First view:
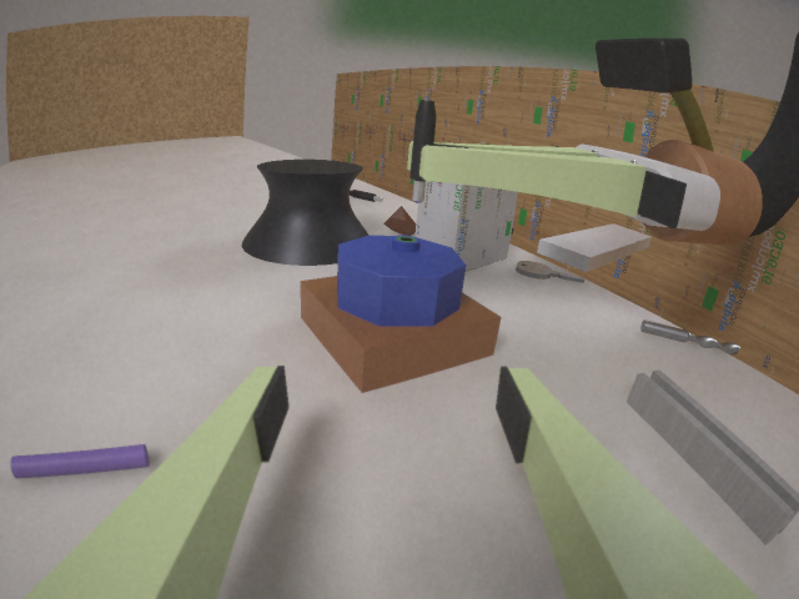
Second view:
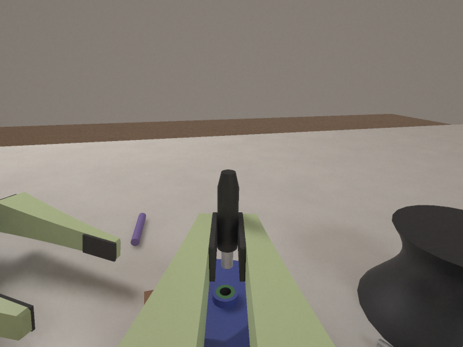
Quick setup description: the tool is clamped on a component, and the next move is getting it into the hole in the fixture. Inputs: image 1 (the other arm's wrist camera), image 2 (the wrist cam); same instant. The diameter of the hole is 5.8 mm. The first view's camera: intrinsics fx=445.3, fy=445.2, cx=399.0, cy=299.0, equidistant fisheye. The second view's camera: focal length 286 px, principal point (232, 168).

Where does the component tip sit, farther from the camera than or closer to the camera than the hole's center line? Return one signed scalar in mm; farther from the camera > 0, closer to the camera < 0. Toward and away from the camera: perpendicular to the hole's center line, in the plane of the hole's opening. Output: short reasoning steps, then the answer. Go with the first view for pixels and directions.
The first view: bottom at (417, 201), hole at (406, 239)
The second view: bottom at (227, 266), hole at (225, 291)
Let g be the gap along the axis, d the offset away from the first view's camera, and s the offset to the right in the first view
s ≈ 3.6 mm
In the first view it looks 17.9 mm out along the axis: 0.96 g + 0.29 d = 17.9
In the second view it looks 0.7 mm across the axis (right is positive): 0.94 d - 0.33 s = 0.7
Solving: g = 18.0 mm, d = 2.0 mm
Answer: +2.0
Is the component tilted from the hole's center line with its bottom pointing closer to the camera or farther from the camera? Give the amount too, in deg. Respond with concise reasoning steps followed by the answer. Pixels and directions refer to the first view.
If it were straight, the component would be seen about 78° from end-on
It's seen about 79° from end-on
Its rear end leans 79 - 78 = 1° farther from the camera, so its bottom points closer to the camera
Answer: 1° closer
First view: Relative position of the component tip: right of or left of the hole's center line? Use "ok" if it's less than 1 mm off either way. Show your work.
Bottom at (417, 201), hole at (406, 239)
Gap along the axis ≈ 18.1 mm
Pushed straight in, it lands at (414, 238)
Its miss has a component of 7.6 px right
Scale that way ≈ 2.11 px/mm
Offset = 7.6 / 2.11 = 3.6 mm
Answer: Right
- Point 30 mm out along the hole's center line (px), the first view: (412, 176)
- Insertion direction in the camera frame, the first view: [-0.08, 0.91, 0.42]
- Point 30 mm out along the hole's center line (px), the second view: (225, 239)
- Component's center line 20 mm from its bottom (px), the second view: (227, 229)
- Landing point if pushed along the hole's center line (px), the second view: (226, 297)
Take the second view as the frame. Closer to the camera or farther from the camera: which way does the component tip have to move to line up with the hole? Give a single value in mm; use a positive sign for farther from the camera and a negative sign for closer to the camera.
+4.1
